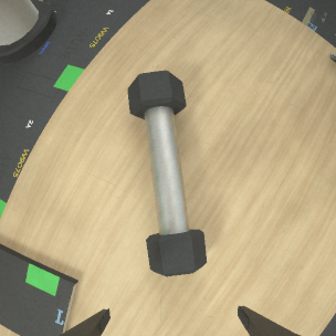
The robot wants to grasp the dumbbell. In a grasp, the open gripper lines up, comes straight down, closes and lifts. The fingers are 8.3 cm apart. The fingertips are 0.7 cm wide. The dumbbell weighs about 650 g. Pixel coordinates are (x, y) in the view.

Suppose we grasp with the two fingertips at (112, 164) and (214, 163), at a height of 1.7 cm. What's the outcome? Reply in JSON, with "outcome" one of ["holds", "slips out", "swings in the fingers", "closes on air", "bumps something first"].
{"outcome": "holds"}
